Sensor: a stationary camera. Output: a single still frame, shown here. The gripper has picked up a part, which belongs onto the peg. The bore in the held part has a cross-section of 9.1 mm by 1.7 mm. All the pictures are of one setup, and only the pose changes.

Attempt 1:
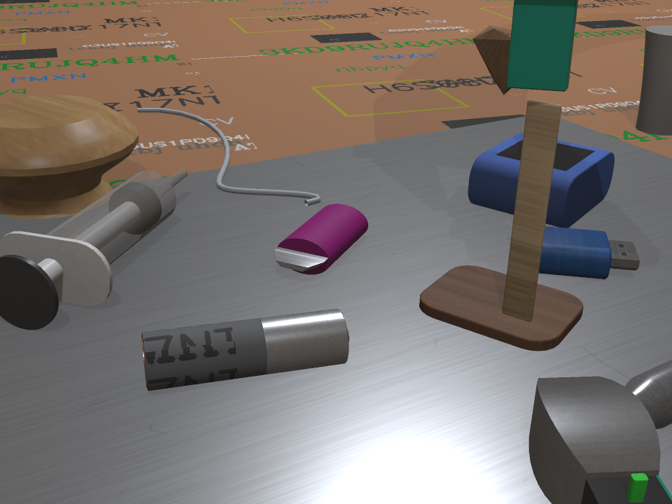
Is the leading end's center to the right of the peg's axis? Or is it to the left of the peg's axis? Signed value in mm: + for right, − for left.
-2.2
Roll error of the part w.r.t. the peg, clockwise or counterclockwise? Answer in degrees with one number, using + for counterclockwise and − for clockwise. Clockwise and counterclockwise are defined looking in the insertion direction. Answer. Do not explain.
15
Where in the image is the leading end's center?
(537, 88)
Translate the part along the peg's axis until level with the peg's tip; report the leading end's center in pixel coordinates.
(535, 101)

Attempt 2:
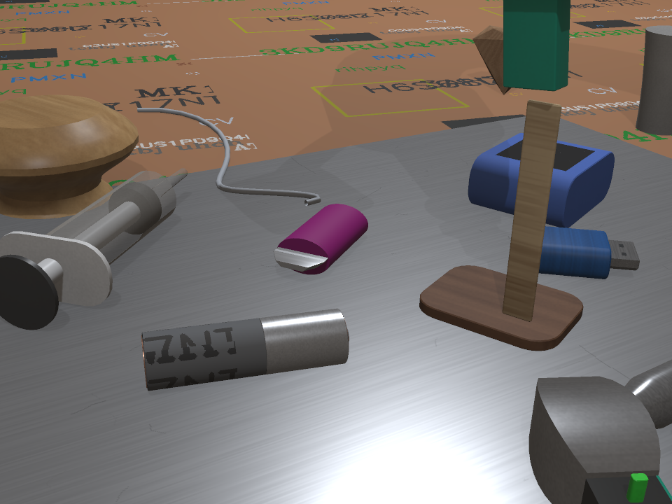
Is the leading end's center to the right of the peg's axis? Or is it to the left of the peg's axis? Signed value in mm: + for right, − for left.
-2.8
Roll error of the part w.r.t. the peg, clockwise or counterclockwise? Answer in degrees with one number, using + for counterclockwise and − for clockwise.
-7
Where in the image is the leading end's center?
(535, 86)
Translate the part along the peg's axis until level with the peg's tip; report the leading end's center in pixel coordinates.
(533, 100)
